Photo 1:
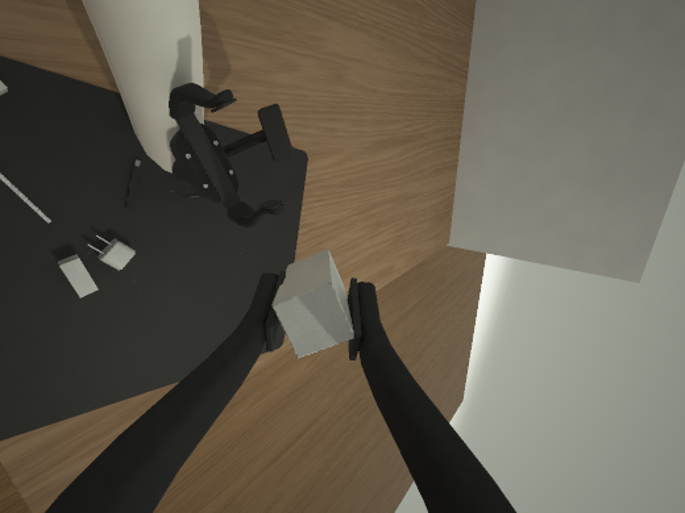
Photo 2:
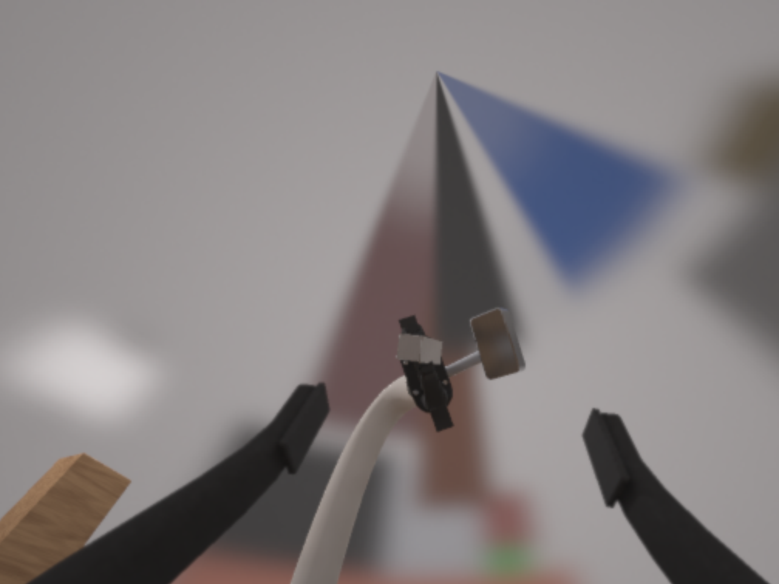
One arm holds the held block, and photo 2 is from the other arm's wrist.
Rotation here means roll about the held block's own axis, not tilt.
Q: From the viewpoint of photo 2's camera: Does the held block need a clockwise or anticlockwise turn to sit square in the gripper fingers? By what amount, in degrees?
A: anticlockwise, 27.8°

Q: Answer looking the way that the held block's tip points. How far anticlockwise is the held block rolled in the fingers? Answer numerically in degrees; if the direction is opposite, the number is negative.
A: +27.8

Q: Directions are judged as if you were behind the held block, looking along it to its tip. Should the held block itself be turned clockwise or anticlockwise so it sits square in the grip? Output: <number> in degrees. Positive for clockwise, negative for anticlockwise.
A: +27.8

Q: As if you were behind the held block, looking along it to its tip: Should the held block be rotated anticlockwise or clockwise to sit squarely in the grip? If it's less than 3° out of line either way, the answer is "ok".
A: clockwise

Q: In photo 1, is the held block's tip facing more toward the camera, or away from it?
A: away
